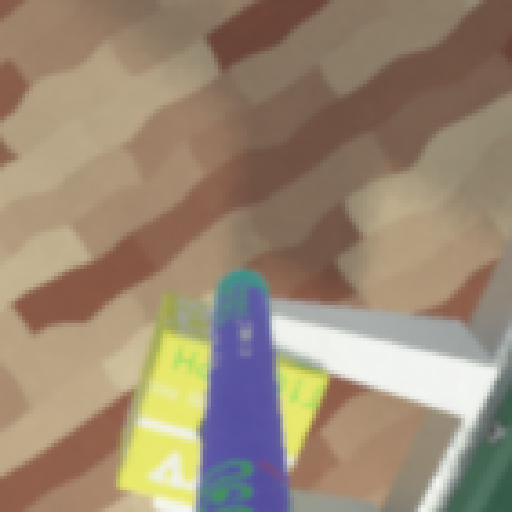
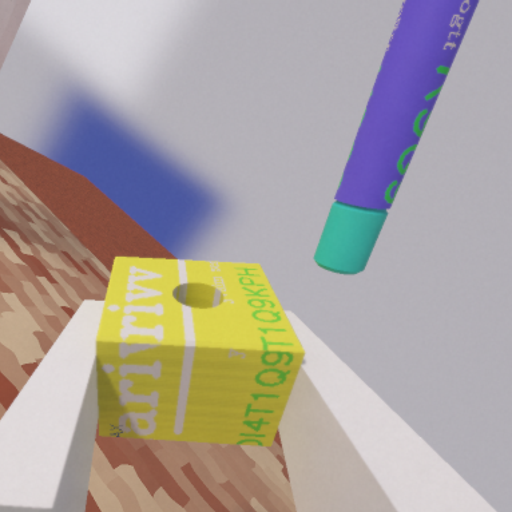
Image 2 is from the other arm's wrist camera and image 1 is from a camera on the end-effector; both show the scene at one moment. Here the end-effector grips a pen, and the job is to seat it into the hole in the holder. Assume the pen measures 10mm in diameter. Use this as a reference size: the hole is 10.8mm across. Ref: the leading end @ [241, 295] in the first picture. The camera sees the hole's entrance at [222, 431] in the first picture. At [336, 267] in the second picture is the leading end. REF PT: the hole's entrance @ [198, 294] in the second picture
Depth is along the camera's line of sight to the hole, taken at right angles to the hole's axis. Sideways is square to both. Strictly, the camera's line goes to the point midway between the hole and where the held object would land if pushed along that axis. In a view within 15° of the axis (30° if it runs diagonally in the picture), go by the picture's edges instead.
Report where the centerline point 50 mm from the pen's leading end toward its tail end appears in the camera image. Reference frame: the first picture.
[242, 375]
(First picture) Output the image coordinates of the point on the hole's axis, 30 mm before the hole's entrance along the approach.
[230, 501]
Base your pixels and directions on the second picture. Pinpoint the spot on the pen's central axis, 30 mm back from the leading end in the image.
[399, 105]
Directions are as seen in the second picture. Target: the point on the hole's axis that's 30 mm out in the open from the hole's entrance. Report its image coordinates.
[220, 135]
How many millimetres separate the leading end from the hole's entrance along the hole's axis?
4.9 mm
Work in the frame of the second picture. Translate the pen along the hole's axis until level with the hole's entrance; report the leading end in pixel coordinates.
[329, 287]
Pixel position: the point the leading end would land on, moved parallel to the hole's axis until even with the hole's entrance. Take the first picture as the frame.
[240, 287]
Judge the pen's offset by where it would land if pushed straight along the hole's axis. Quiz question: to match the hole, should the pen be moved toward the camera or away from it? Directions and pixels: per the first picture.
Away from it
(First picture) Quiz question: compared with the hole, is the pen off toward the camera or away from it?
Toward it
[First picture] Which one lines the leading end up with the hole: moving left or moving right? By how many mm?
left, 7.5 mm
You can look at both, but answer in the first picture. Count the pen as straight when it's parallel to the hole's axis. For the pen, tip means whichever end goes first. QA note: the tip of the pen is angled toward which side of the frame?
Right
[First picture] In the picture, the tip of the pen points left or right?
right
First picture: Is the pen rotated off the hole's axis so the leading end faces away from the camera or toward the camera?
away
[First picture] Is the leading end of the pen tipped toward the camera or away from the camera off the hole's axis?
away
